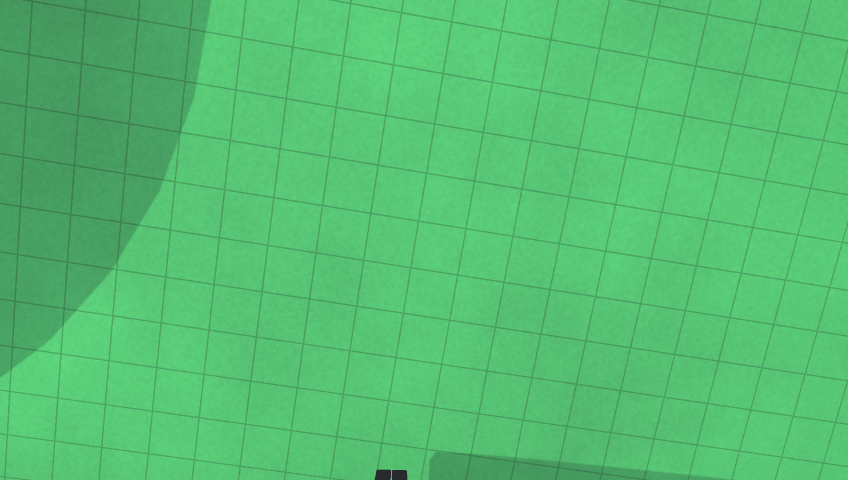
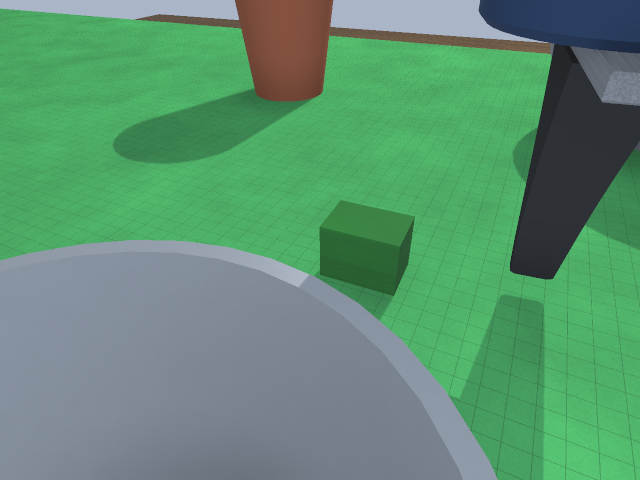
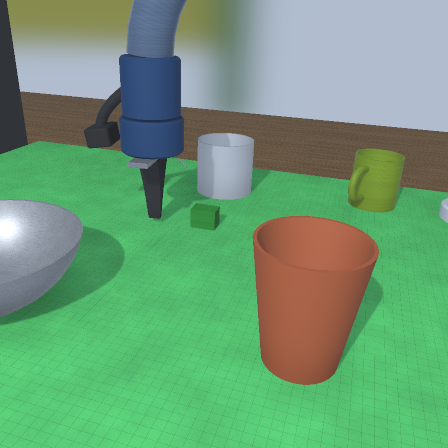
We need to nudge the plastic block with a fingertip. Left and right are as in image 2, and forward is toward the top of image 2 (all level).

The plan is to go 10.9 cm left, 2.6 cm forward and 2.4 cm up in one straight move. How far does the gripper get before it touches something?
About 4.2 cm
